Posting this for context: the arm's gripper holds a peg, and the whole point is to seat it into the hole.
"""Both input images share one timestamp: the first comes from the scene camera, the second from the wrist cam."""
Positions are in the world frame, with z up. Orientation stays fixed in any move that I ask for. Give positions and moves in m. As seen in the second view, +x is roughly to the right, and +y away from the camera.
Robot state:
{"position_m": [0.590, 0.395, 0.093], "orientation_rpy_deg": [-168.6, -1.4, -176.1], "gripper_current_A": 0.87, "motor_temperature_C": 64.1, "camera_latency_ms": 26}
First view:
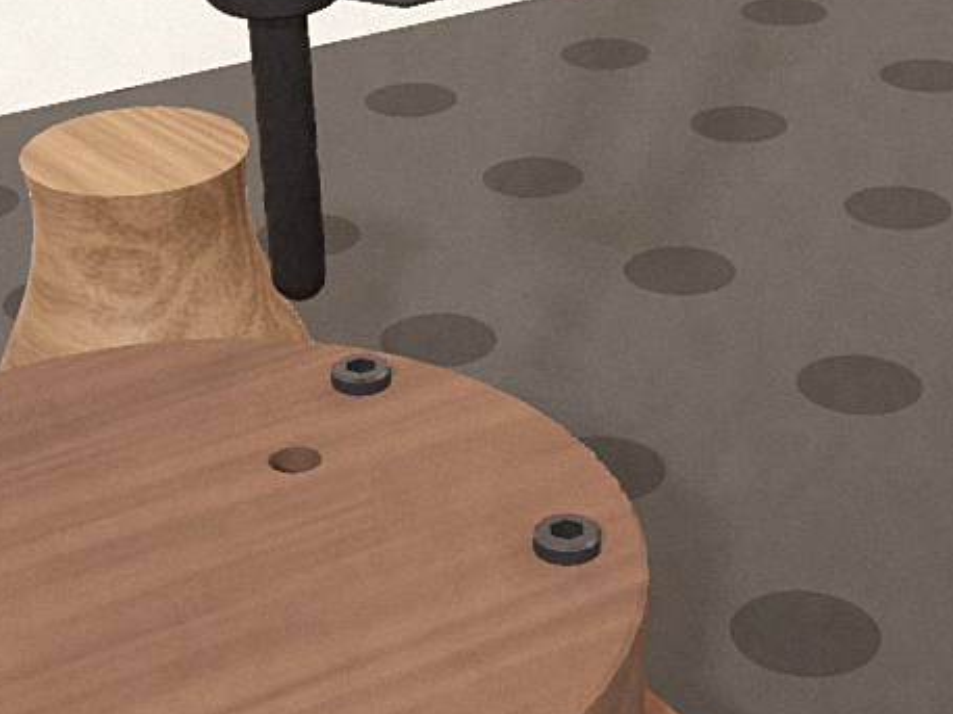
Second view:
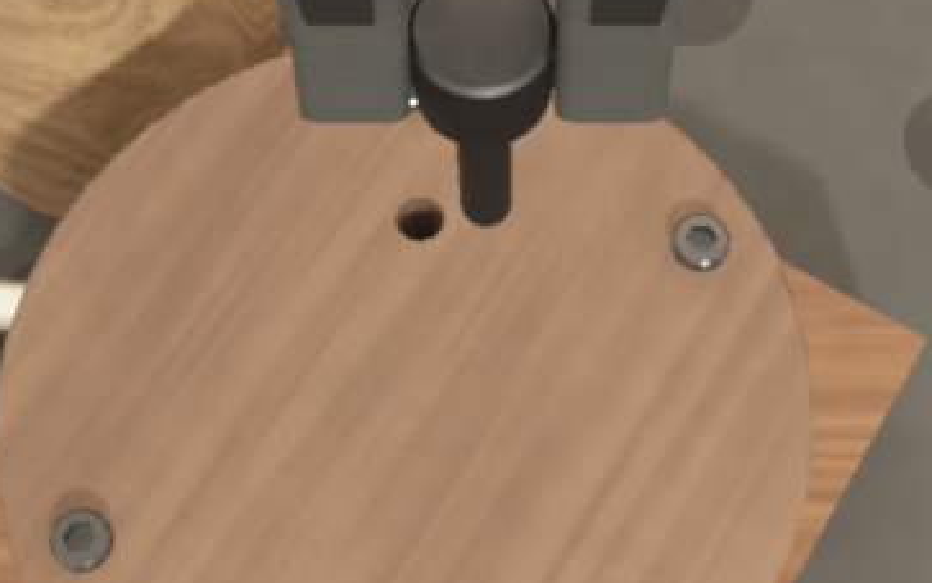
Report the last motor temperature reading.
64.1 C

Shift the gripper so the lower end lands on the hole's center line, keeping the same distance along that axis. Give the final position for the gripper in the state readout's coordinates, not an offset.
[0.581, 0.405, 0.093]

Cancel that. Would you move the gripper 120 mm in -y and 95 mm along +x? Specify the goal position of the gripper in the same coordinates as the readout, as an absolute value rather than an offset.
[0.685, 0.275, 0.093]
